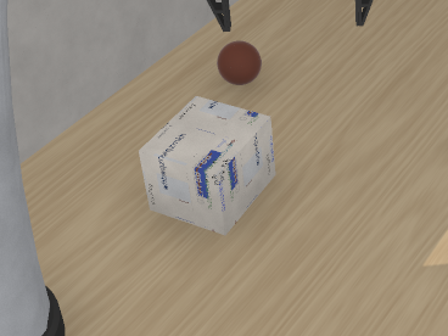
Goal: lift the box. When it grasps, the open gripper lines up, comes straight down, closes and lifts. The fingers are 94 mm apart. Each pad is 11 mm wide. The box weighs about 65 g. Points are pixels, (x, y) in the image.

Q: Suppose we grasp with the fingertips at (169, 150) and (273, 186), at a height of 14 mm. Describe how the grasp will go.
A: It's held firmly, and lifts cleanly.
